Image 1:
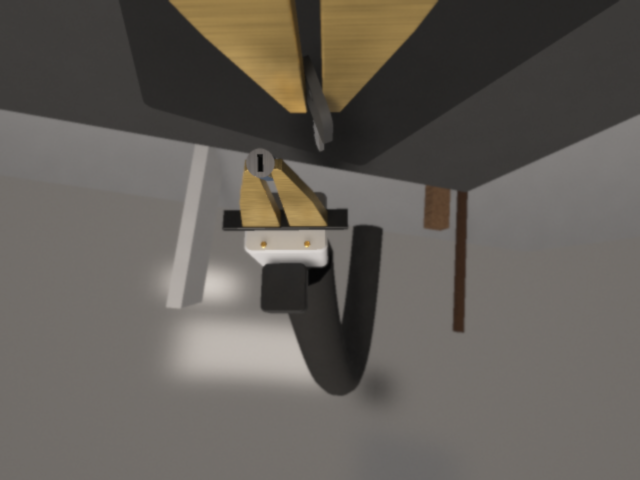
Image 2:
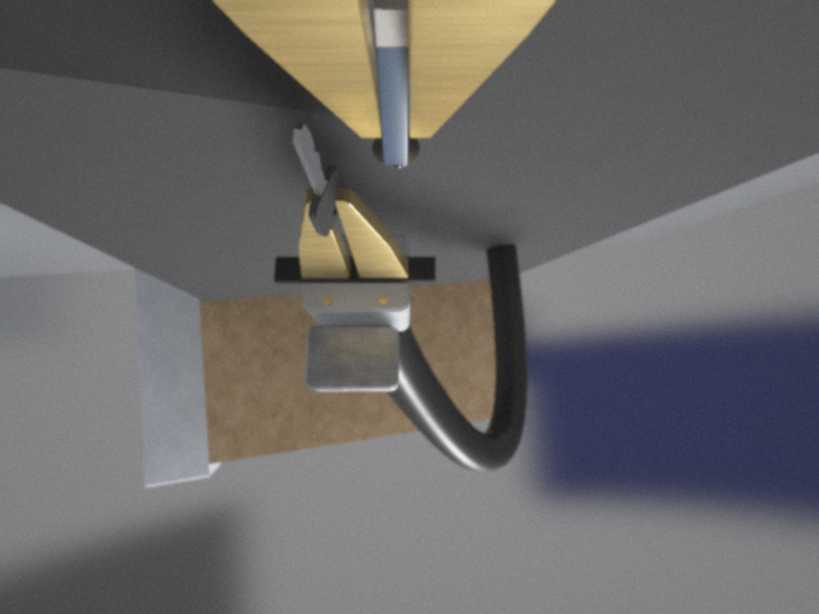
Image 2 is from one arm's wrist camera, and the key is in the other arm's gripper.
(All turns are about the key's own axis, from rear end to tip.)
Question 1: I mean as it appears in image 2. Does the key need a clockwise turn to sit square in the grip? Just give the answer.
No
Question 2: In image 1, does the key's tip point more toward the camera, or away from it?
Away
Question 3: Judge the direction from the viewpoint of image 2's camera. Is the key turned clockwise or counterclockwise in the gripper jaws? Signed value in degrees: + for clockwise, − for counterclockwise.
20
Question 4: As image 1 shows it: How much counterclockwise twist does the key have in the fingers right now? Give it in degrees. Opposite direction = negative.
20
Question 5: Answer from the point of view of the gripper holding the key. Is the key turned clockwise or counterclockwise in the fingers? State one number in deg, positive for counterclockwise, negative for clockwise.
20
